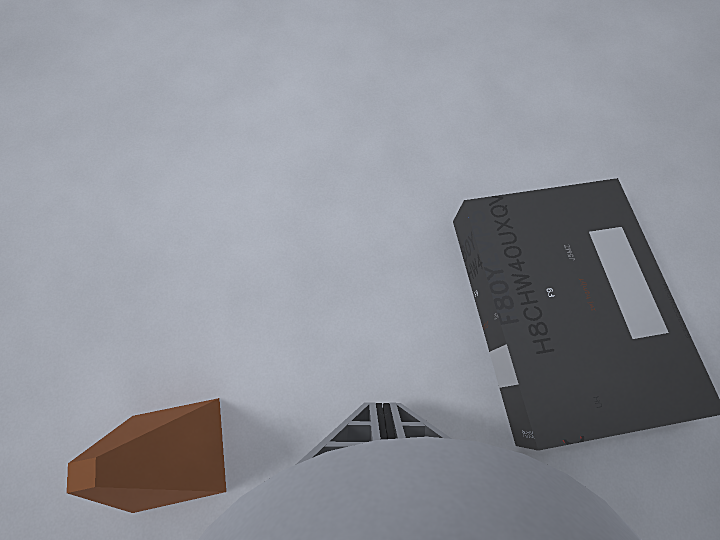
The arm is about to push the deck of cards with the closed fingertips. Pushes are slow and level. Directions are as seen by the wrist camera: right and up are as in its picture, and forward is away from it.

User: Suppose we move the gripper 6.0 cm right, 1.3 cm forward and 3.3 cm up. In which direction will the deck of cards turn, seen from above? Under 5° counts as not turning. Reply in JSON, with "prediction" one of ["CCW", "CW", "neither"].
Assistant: {"prediction": "neither"}

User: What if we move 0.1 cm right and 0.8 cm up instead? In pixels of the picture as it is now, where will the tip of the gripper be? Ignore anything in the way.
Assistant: (385, 395)
